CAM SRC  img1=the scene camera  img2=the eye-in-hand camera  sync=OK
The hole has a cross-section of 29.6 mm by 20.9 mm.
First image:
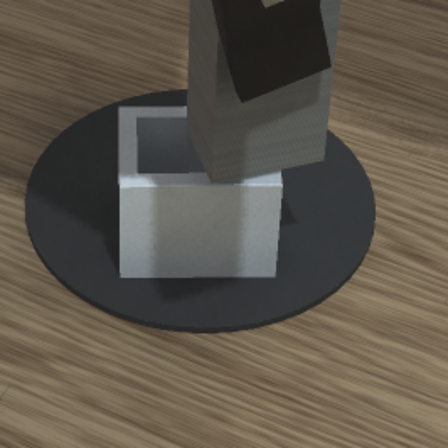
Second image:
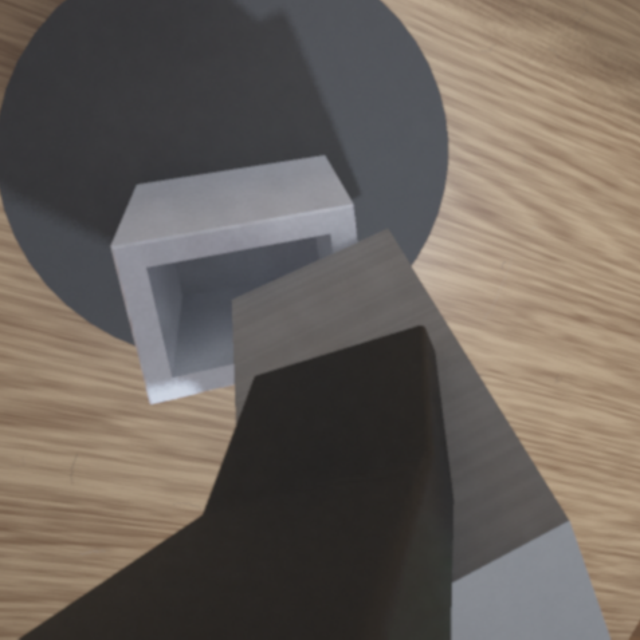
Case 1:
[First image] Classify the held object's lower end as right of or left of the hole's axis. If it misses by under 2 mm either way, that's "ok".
Right
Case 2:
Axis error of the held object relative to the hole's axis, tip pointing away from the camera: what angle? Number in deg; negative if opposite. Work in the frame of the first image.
2
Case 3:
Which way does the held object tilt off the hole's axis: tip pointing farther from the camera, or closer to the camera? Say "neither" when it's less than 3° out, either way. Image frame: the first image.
neither
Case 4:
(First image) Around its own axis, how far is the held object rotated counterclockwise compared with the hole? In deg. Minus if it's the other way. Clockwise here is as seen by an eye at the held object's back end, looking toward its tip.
16
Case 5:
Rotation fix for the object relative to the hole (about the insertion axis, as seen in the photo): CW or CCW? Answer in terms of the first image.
CW
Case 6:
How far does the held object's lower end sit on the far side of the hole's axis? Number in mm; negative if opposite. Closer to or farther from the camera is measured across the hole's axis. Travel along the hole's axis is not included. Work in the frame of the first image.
-1
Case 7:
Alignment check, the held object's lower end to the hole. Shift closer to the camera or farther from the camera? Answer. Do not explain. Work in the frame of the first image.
Farther
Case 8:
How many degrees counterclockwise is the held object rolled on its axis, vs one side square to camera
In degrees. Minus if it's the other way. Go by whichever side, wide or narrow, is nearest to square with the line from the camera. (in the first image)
22
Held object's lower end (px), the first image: (254, 145)
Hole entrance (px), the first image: (198, 144)
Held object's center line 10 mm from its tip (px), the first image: (256, 114)
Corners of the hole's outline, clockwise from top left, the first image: (136, 117), (256, 116), (262, 172), (137, 173)
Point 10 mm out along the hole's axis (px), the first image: (199, 112)
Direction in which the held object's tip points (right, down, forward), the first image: [0.01, 0.74, 0.68]
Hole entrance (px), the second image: (251, 305)
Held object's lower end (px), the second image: (332, 308)
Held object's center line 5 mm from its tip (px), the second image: (337, 324)
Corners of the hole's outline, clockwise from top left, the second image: (146, 267), (330, 233), (343, 339), (171, 377)
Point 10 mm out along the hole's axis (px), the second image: (254, 338)
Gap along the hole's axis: 2 mm
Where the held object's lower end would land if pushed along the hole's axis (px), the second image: (330, 303)
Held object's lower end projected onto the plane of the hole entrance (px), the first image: (254, 150)
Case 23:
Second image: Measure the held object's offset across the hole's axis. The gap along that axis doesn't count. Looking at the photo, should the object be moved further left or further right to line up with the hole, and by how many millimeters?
Further left, 13 mm
